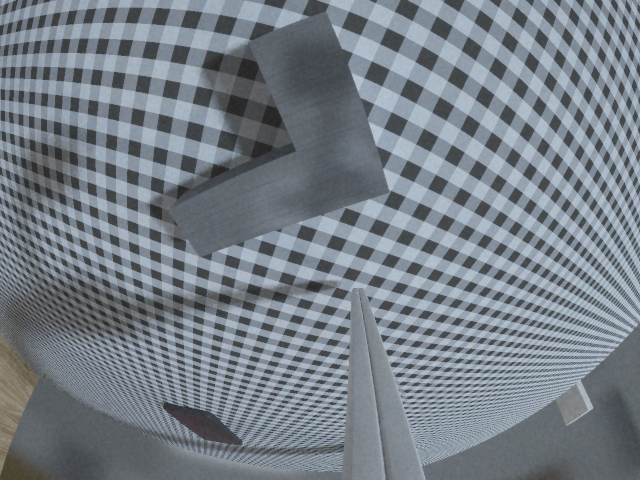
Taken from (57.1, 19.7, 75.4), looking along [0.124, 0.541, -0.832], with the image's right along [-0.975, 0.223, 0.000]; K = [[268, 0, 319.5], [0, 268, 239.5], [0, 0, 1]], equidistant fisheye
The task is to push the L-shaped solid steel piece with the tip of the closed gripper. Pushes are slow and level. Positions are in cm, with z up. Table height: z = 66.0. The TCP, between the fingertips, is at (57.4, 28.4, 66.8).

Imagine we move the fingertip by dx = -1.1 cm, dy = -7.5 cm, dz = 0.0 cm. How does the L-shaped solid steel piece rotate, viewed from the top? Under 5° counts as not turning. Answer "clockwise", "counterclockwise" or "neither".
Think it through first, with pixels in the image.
The push goes from (357, 291) to (354, 115).
In the image, it goes mostly up.
The center of mass is at (283, 156).
The push's line passes right of the center of mass.
Pushing up, right of the center of mass, turns it counterclockwise.
Answer: counterclockwise
